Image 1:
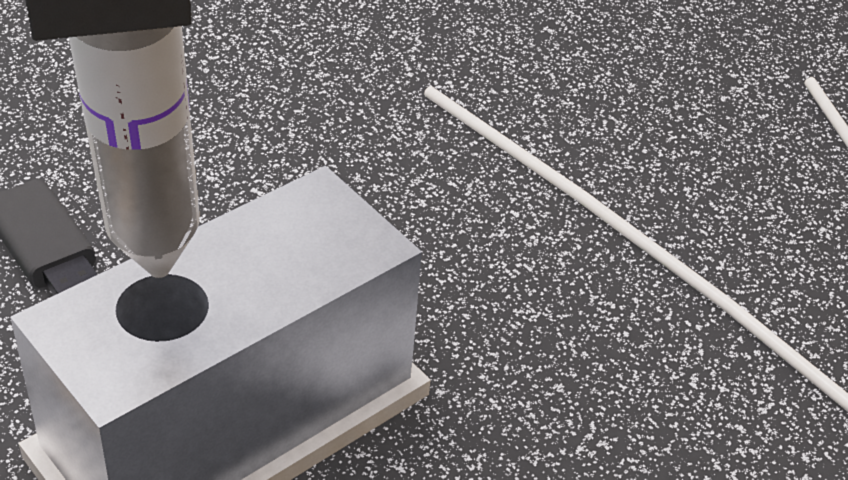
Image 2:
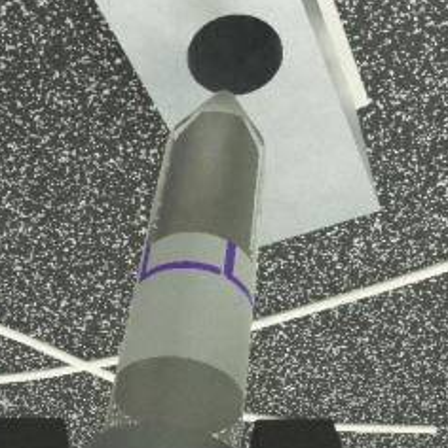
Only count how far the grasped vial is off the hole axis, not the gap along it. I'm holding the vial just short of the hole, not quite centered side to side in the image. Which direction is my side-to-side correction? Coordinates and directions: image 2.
Rightward.
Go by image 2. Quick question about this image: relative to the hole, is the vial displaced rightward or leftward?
It's displaced leftward.
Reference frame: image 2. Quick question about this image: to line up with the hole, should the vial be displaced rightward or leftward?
It should be displaced rightward.
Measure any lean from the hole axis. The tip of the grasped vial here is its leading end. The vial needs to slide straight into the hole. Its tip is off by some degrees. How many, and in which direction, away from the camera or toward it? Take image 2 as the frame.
3 degrees, away from the camera.
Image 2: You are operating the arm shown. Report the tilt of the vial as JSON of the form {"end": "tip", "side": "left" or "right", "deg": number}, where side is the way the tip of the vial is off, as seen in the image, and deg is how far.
{"end": "tip", "side": "right", "deg": 8}
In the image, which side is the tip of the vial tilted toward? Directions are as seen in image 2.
Right
